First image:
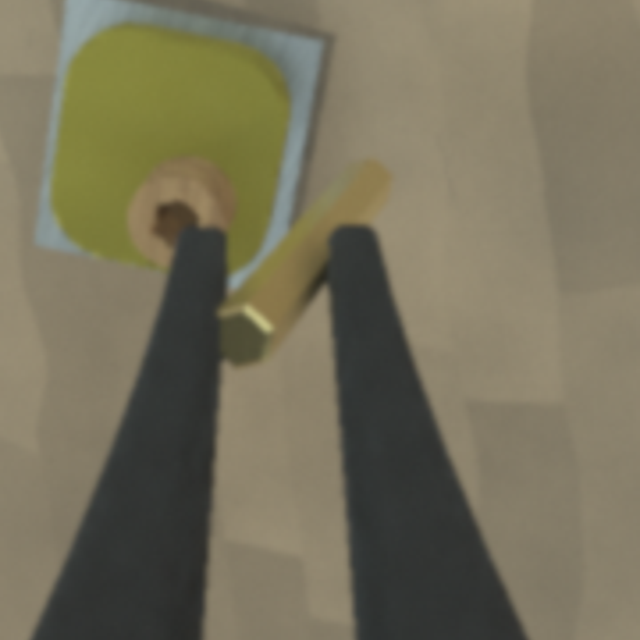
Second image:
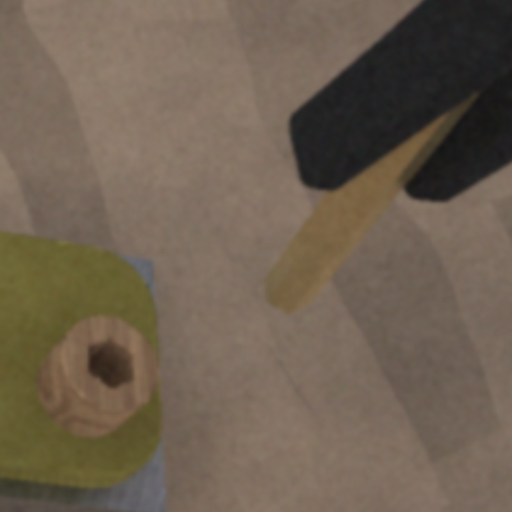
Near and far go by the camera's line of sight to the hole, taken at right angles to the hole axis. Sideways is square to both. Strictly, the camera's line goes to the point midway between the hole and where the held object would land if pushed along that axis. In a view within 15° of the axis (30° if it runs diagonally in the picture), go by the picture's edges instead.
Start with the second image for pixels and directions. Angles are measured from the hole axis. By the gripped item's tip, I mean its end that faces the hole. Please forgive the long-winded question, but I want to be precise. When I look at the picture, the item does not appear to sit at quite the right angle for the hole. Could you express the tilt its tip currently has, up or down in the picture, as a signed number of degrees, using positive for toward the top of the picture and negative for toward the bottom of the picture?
-7°
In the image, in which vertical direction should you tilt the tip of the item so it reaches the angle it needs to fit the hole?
Up
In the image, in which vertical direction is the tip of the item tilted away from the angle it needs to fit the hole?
Down
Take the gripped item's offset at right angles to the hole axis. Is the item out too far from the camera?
Yes
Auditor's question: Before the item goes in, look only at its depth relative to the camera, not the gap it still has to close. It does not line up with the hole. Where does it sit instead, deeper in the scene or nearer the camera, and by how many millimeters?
Deeper in the scene, 32 mm
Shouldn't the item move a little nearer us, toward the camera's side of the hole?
Yes
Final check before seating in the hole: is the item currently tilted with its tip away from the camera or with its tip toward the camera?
It is tilted with its tip 6° away from the camera.
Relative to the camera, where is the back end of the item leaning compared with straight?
Toward the camera
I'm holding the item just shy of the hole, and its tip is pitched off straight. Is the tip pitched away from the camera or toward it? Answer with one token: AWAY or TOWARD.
AWAY
